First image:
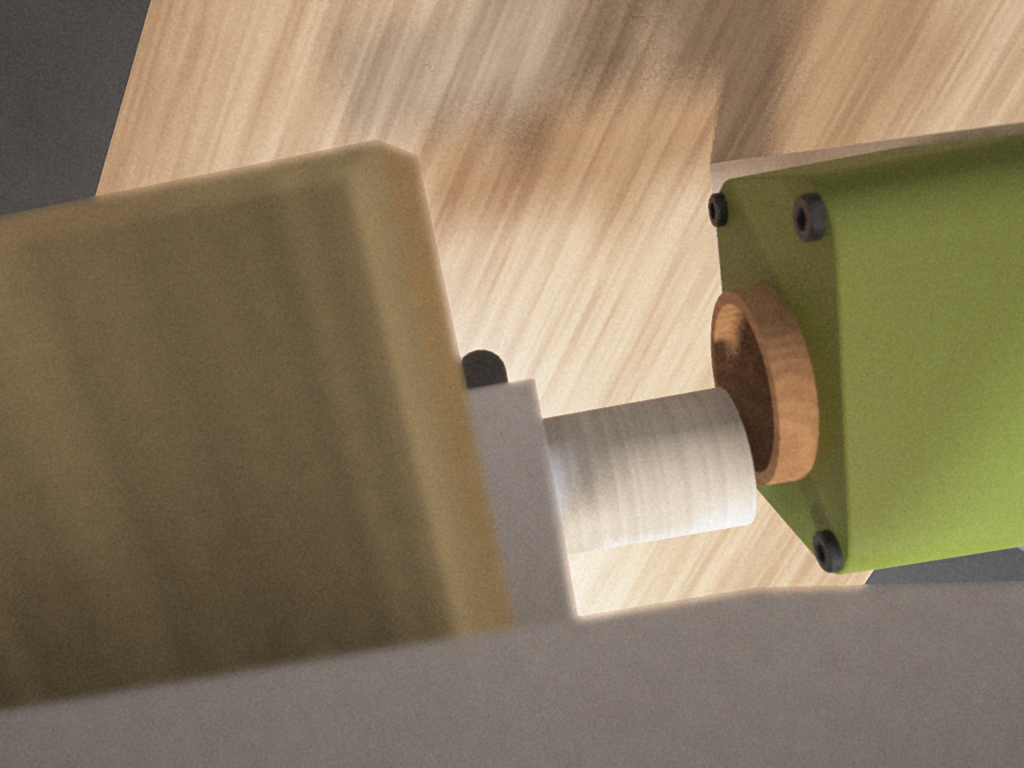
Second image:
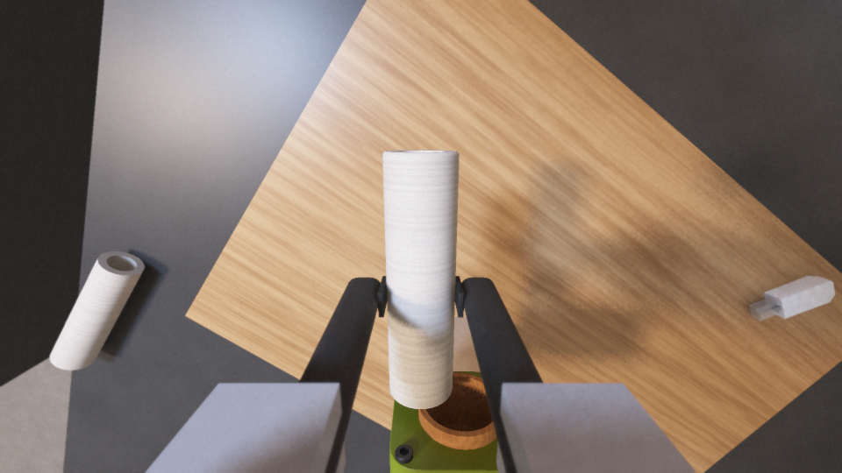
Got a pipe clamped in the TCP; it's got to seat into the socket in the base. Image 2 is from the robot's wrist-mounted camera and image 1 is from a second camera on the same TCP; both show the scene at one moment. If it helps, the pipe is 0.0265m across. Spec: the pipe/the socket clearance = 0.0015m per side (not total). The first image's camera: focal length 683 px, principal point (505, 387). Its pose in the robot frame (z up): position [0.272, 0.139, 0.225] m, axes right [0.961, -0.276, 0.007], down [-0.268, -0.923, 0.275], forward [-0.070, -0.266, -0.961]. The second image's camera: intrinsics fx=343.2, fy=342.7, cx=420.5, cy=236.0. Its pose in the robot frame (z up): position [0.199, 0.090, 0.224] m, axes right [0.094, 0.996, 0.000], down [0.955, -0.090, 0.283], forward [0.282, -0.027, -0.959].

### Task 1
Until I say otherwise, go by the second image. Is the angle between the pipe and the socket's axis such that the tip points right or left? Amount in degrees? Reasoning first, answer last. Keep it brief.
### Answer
Tip at (421, 385)
50 mm back along its center line: (421, 275)
If it were straight, that would be at (422, 276)
The difference has a component of 1.2 px left
At about 2.61 px/mm, that's 1.2 / 2.61 = 0.5 mm
Its tail end leans asin(0.5 / 50) = 1° that way, so its tip points right
So: 1 degree right

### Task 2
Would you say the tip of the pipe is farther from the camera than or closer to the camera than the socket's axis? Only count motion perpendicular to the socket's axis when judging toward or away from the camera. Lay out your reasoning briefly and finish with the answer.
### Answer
The second image: tip at (421, 385), socket at (460, 401)
The first image: tip at (731, 455), socket at (740, 388)
Let g be the gap along the axis, d the offset away from the second image's camera, and s the offset to the right in the second image
s ≈ -16.6 mm
In the second image it looks 4.2 mm out along the axis: 0.75 g + 0.66 d + 0.05 s = 4.2
In the first image it looks 4.0 mm out along the axis: 0.96 g + 0.26 d - 0.11 s = 4.0
Solving: g = 0.3 mm, d = 7.3 mm
So: farther
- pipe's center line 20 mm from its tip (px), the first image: (627, 472)
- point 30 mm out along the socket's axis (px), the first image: (569, 417)
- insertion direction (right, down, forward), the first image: [0.98, -0.17, -0.04]
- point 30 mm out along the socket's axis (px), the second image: (464, 335)
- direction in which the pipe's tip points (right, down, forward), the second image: [0.00, 0.96, 0.28]
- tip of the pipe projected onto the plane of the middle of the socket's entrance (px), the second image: (420, 385)
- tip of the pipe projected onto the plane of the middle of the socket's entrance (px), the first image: (732, 454)
